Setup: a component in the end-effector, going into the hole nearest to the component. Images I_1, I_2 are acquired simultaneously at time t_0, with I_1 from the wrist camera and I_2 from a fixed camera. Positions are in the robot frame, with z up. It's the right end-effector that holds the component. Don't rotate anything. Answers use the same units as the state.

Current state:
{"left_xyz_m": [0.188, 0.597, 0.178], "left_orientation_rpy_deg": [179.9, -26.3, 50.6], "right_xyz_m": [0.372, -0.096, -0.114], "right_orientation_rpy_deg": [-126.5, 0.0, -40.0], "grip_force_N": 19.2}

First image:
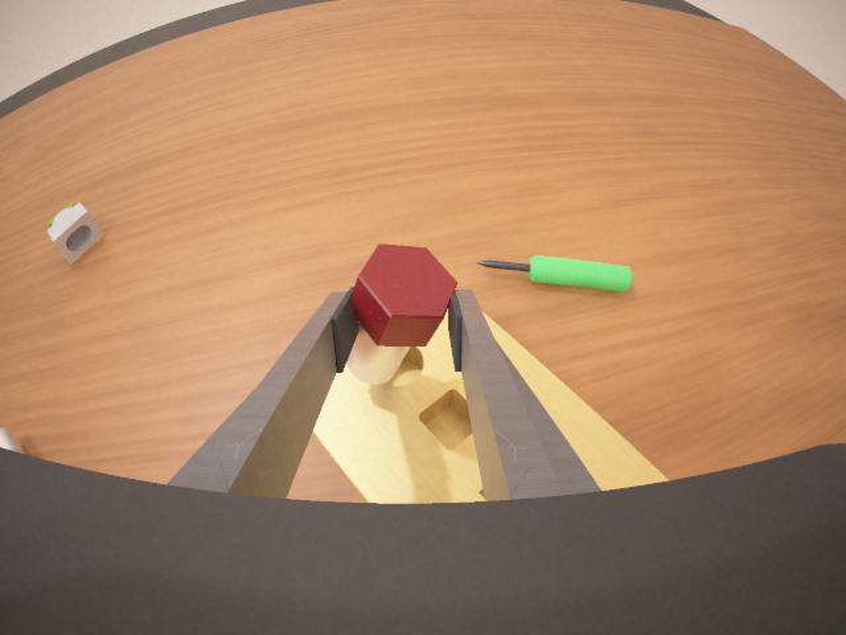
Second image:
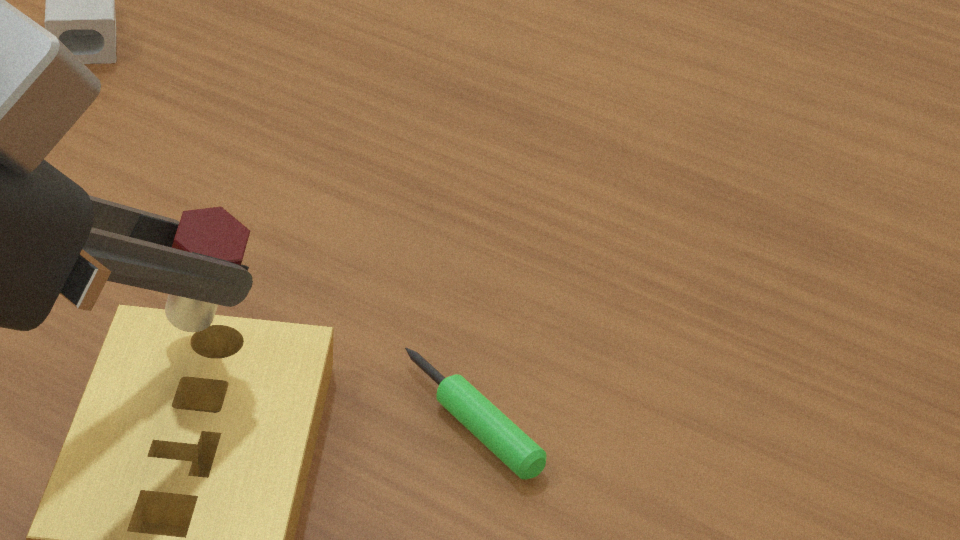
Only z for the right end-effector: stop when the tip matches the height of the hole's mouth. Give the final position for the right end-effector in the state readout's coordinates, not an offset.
[0.372, -0.096, -0.124]
